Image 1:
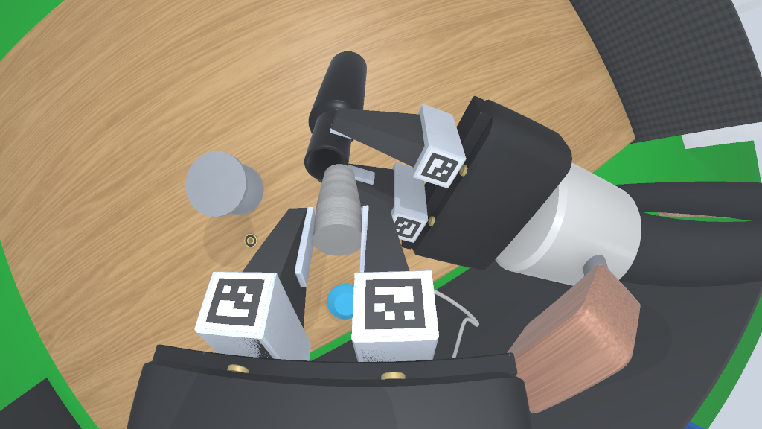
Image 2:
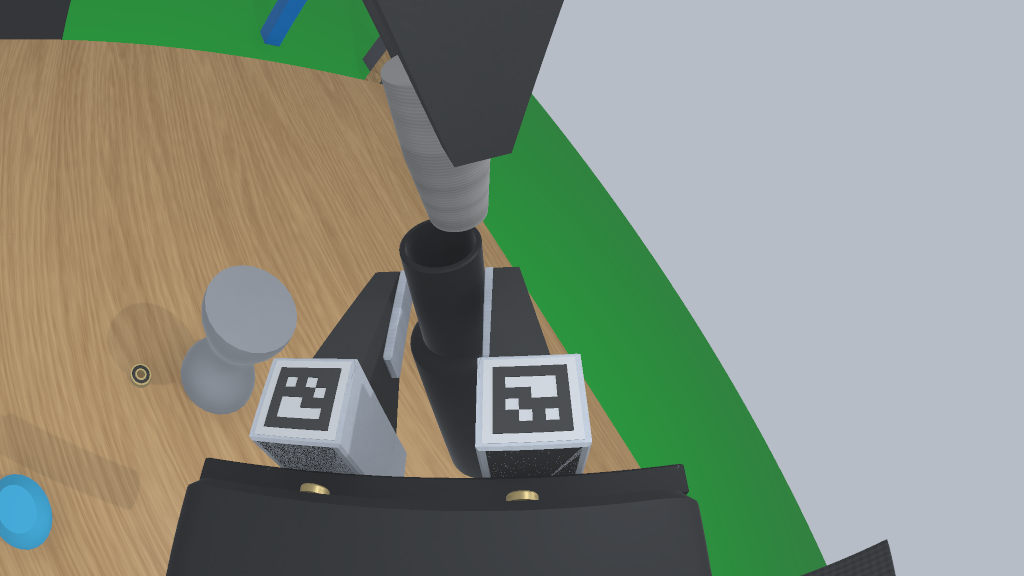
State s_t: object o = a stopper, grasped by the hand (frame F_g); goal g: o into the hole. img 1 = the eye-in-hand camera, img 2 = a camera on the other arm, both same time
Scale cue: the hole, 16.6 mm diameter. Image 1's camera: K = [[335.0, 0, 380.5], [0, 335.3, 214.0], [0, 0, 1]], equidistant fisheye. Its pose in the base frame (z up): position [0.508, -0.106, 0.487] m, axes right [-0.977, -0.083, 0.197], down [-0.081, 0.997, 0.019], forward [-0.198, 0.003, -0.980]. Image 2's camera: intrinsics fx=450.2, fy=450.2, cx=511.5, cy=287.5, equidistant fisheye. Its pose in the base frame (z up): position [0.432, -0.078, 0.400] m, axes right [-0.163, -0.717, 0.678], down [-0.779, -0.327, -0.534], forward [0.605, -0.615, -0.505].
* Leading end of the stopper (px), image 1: [339, 175]
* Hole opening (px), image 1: [326, 164]
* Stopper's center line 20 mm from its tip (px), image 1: [338, 213]
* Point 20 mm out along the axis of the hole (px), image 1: [319, 194]
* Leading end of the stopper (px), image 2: [458, 210]
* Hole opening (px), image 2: [439, 242]
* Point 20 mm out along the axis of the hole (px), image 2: [427, 169]
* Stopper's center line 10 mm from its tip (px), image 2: [451, 171]
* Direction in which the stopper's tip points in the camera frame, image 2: [0.05, 0.61, 0.79]
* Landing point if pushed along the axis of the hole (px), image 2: [464, 258]
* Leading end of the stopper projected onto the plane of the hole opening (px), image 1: [342, 157]
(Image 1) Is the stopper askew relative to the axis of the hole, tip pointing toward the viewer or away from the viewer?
Toward
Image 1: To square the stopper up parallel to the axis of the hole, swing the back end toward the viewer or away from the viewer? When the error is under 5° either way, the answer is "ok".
ok
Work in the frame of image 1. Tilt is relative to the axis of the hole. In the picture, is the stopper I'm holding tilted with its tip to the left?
Yes
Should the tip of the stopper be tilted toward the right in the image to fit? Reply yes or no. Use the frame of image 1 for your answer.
yes
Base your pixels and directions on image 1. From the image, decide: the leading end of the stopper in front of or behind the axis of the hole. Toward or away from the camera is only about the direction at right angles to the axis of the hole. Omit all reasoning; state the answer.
In front
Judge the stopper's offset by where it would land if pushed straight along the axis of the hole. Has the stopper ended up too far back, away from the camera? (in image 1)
No
